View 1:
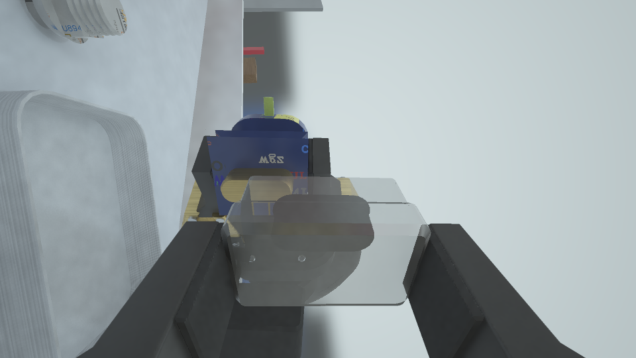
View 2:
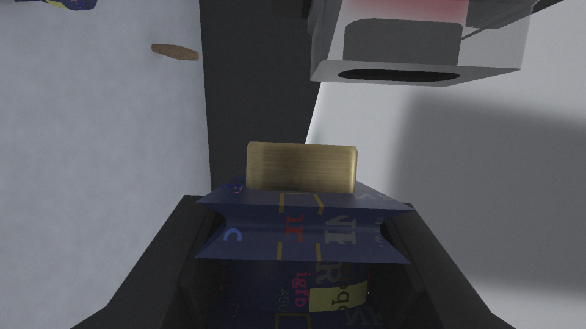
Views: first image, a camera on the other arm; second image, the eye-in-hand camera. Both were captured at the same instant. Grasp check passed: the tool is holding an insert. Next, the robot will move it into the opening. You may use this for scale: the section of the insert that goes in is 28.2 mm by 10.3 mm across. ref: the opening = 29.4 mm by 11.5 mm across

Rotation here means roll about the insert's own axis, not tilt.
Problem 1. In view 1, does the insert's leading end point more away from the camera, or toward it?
Toward
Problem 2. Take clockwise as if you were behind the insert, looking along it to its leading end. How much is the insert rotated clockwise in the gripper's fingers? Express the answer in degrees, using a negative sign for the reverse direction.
0
